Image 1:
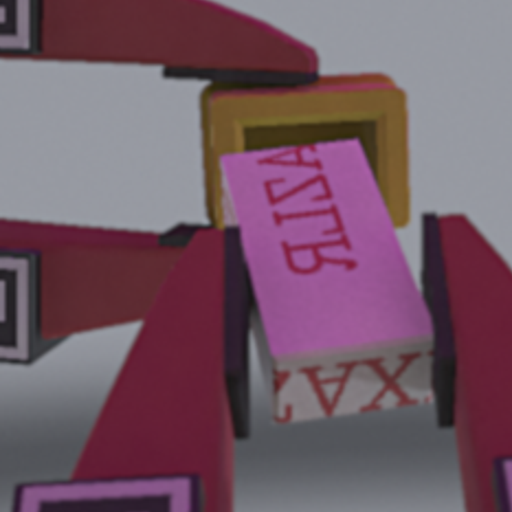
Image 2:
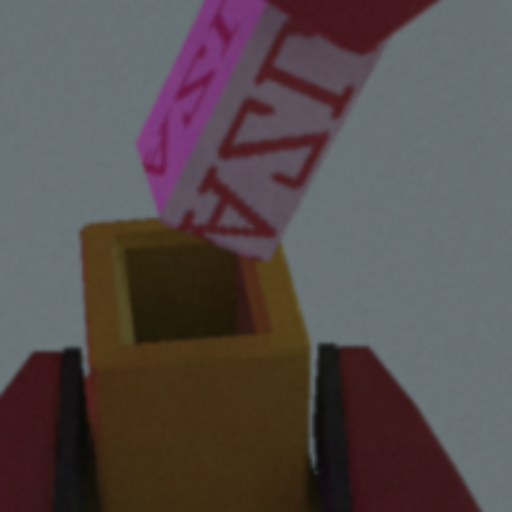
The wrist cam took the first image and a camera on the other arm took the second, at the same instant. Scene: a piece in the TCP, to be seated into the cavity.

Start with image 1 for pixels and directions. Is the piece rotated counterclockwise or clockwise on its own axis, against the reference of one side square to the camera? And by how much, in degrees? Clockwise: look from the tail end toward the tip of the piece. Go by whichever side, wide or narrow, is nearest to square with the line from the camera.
Clockwise, 14°
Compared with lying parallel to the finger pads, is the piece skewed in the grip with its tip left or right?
Left
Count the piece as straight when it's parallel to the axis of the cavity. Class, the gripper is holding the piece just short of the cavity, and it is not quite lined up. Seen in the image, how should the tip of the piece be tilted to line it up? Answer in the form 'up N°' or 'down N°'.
down 29°
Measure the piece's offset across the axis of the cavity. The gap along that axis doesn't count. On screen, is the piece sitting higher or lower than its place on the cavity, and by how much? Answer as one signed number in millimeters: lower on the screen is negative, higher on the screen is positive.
-1.0 mm
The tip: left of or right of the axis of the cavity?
Left
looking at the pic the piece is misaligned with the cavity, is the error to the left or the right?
to the left
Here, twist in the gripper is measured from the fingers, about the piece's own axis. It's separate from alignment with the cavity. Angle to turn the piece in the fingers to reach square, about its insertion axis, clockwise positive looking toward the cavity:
-3°
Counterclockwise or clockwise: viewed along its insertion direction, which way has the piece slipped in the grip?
It has slipped clockwise in the grip.
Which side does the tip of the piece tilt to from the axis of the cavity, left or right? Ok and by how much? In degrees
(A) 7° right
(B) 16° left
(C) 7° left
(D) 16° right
C
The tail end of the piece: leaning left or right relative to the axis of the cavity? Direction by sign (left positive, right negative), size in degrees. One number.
-7
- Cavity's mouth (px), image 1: [312, 163]
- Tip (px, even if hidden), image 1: [289, 178]
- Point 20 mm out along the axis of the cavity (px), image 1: [326, 178]
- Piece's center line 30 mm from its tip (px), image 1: [337, 326]
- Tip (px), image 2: [196, 204]
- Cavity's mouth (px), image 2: [187, 280]
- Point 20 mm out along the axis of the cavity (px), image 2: [179, 81]
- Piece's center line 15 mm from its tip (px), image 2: [274, 51]
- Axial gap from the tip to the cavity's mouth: 10.0 mm
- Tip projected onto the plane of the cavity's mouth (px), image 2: [199, 301]
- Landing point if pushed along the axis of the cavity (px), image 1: [284, 171]
